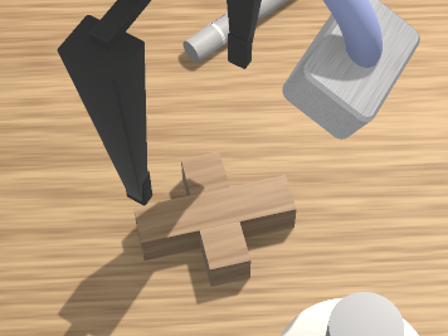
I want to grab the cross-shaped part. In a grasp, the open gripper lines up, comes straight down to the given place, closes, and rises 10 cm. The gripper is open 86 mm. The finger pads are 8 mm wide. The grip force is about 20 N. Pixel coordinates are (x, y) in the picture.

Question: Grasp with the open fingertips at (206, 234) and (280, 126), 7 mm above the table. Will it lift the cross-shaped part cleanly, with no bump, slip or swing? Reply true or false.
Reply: false
